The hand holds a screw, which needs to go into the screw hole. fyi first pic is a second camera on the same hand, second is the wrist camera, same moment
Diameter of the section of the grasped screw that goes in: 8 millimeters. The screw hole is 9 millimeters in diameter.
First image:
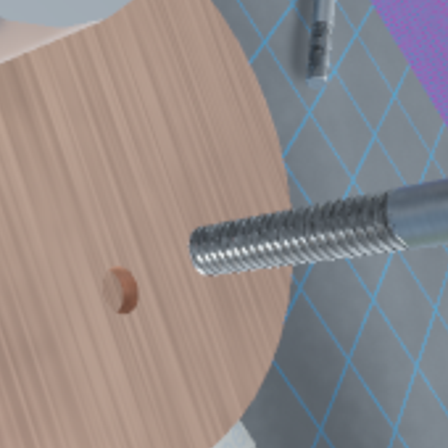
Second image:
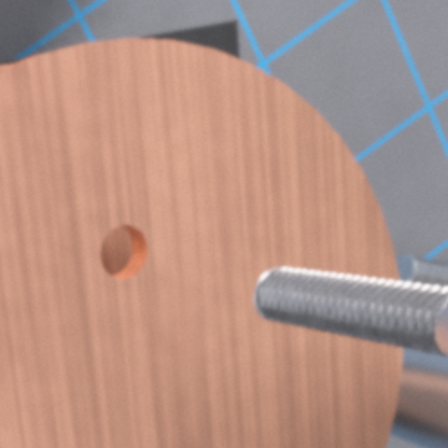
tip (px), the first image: (203, 251)
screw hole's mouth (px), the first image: (120, 290)
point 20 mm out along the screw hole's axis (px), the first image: (208, 277)
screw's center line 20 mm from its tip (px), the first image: (329, 230)
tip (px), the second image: (275, 294)
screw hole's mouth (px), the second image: (124, 252)
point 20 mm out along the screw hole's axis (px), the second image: (204, 263)
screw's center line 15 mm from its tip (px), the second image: (359, 307)
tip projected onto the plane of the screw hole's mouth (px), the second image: (161, 274)
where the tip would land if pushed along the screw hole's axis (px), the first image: (87, 272)

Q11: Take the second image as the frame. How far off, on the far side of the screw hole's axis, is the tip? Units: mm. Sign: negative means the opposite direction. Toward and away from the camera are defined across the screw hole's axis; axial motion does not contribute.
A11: 8.1

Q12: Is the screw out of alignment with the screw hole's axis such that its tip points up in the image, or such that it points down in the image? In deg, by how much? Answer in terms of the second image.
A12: 0°

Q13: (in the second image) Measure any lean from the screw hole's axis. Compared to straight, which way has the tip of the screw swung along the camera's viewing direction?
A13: Away from the camera

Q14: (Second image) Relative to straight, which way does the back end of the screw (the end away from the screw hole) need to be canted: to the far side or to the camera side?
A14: Far side

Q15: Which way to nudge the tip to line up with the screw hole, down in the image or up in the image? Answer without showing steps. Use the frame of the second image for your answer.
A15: up

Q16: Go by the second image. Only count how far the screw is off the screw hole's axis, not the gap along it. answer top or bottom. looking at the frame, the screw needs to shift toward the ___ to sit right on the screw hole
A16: top
